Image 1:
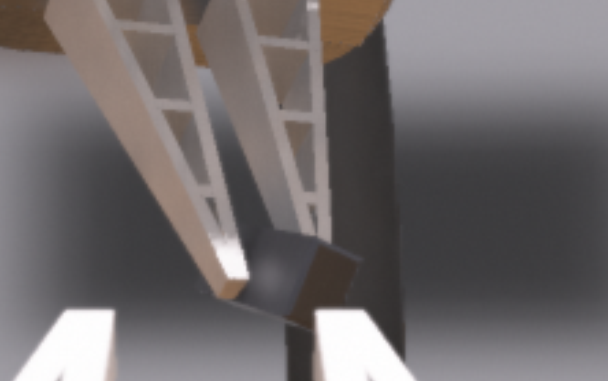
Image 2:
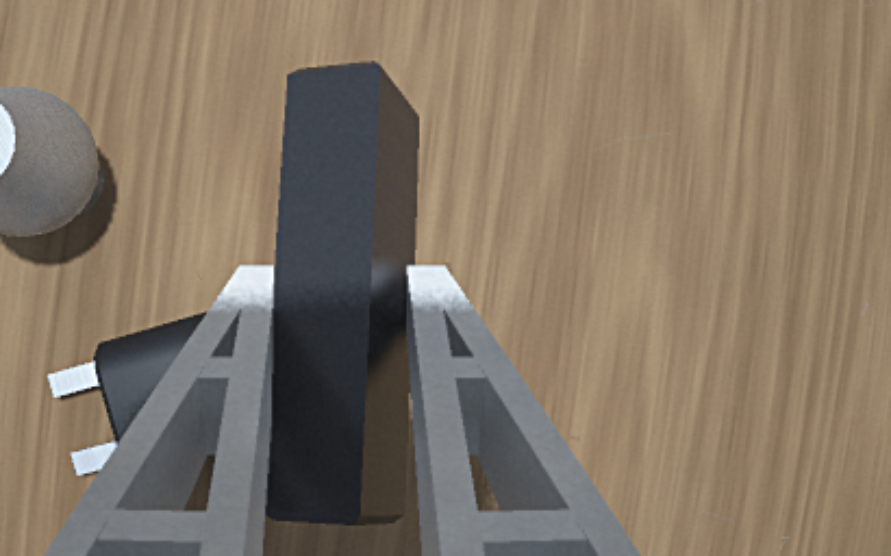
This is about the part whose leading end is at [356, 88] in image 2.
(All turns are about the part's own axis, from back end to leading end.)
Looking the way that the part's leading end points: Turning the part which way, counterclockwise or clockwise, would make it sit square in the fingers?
clockwise
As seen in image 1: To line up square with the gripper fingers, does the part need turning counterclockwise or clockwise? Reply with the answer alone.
counterclockwise
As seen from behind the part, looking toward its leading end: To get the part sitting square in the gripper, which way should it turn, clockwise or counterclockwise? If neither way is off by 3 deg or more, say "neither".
clockwise
